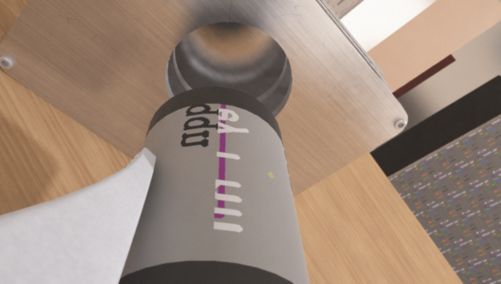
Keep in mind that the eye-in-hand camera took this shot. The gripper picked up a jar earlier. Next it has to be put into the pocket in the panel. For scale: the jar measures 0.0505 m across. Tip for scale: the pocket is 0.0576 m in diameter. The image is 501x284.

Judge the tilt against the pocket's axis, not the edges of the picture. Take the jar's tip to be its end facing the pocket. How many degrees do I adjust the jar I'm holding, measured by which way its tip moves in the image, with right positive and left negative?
1.6°
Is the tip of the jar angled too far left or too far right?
Too far left
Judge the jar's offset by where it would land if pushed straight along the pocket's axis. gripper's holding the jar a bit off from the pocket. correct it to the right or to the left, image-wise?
to the right
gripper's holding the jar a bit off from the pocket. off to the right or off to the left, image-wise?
to the left
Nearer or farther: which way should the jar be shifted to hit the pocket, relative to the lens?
Nearer
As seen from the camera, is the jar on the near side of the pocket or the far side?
far
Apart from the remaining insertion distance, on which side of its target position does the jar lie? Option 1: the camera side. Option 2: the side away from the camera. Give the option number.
2
